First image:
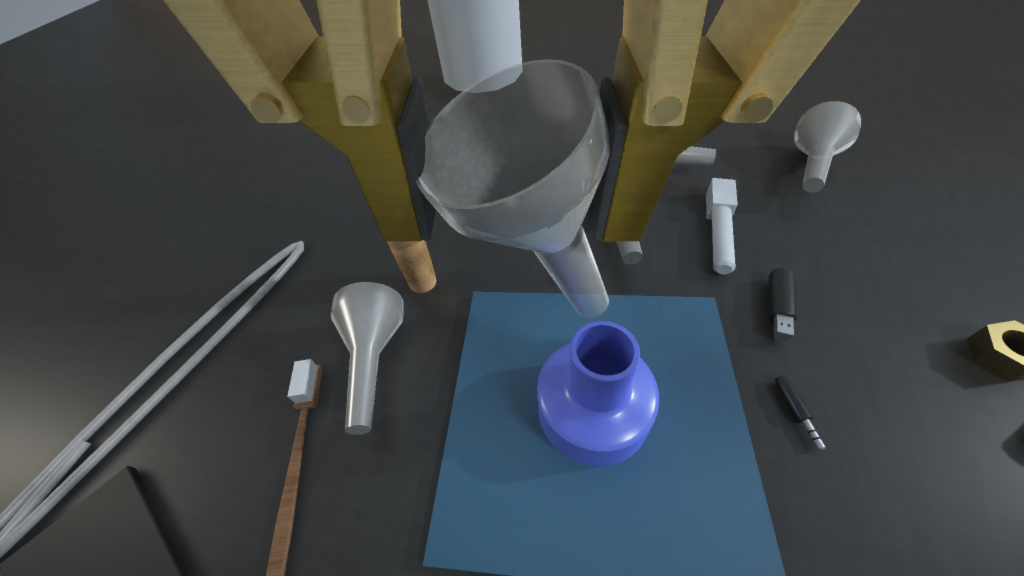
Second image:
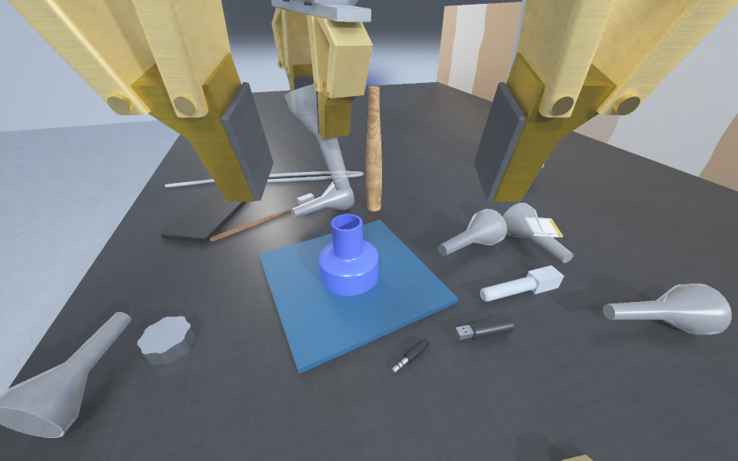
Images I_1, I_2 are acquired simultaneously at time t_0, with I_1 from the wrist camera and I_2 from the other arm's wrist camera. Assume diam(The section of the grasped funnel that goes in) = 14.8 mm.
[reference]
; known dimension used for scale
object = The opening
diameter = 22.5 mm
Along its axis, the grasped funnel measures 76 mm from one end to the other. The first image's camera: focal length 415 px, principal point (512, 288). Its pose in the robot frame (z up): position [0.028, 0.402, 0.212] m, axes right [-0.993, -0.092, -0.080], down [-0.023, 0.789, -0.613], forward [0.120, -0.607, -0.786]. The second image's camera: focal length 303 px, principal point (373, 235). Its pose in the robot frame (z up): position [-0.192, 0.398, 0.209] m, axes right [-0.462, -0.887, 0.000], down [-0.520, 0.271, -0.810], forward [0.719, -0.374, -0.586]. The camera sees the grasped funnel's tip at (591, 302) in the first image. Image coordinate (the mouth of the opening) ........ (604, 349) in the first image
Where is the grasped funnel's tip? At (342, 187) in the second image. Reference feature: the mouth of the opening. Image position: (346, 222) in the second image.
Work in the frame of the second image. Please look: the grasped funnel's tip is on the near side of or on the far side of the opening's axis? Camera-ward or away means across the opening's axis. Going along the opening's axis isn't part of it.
Far side
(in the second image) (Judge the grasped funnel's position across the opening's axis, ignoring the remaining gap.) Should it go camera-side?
Yes.
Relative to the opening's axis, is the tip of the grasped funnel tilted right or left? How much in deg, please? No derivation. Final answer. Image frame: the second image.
Right, 14°
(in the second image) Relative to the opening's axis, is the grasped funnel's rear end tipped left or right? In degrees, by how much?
Left, 14°
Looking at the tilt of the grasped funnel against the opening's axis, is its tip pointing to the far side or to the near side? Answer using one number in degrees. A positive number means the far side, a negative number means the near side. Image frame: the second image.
-14
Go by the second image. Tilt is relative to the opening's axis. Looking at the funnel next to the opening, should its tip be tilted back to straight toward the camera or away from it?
Its tip should be tilted back away from the camera.
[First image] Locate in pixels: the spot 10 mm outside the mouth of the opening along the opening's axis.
(607, 335)
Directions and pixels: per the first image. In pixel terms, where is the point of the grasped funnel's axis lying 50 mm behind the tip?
(543, 211)
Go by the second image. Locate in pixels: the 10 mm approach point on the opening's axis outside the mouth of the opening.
(346, 212)
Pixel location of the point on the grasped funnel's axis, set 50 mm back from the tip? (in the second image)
(322, 124)
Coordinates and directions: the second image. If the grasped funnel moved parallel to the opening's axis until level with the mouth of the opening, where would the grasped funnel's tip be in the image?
(344, 217)
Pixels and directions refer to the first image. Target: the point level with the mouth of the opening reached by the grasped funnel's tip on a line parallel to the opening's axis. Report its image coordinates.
(586, 345)
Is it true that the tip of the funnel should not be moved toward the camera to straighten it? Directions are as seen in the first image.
No
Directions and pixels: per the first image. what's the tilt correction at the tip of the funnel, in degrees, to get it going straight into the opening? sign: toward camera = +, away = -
+11°
